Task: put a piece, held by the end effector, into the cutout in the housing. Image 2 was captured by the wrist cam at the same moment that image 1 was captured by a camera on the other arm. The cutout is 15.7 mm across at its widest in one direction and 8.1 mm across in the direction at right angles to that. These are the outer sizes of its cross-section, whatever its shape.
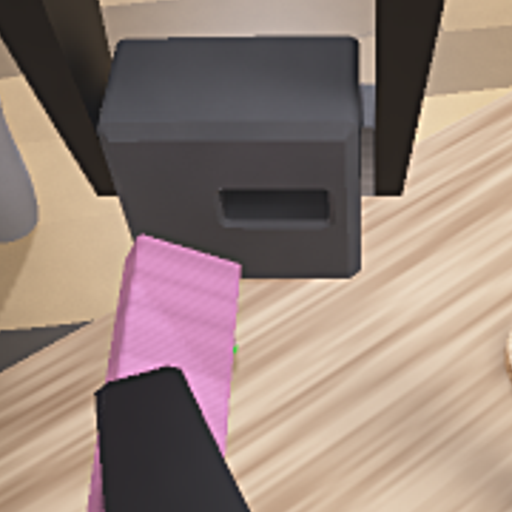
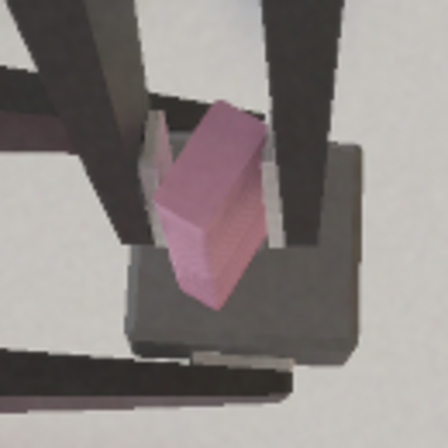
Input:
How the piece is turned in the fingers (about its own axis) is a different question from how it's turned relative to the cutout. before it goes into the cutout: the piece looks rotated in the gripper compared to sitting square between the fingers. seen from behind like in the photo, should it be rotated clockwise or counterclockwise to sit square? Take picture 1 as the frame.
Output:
counterclockwise
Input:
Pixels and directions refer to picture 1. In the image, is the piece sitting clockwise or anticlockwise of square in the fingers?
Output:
clockwise
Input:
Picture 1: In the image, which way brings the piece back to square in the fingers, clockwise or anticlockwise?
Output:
anticlockwise
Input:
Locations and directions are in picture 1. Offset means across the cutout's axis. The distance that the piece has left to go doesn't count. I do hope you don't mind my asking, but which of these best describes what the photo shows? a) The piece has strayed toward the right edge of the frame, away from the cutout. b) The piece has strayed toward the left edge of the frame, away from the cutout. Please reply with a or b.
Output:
b
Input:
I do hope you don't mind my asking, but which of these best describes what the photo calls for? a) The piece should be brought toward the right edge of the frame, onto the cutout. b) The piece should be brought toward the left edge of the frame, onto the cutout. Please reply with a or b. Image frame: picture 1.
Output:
a
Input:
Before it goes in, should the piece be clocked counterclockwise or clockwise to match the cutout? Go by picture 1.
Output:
counterclockwise
